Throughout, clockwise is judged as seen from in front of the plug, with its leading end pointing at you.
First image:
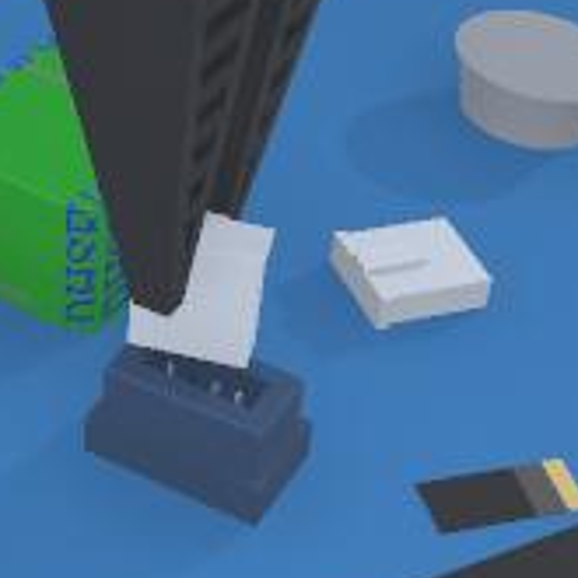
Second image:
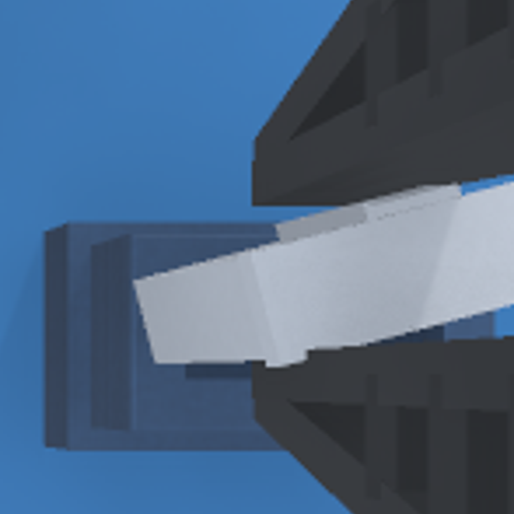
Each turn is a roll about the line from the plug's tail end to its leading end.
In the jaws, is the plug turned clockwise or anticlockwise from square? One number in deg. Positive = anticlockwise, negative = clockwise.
-15.0
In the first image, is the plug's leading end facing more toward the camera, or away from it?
away
